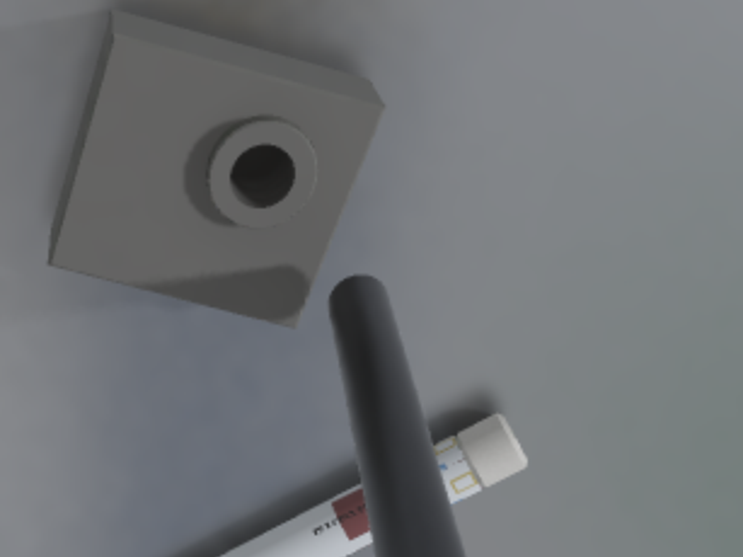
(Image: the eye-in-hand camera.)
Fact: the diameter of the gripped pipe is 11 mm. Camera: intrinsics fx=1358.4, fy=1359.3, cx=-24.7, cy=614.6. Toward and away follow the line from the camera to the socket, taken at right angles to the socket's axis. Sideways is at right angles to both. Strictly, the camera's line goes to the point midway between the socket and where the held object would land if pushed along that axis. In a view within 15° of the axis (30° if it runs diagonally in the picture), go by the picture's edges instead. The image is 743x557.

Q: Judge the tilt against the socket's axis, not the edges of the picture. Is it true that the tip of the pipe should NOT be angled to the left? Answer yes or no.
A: no

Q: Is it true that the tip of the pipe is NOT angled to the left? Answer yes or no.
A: yes

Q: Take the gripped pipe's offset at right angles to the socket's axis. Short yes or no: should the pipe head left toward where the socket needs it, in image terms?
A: Yes

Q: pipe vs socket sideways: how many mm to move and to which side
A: 8.6 mm, left

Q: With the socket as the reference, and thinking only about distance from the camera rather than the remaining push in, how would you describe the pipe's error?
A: Further from the camera than the target

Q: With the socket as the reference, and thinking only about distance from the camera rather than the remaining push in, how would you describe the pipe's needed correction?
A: Closer to the camera

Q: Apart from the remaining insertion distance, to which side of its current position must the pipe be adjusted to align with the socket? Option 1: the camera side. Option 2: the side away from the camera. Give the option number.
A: 1

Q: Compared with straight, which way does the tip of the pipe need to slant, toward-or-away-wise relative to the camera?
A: Toward the camera
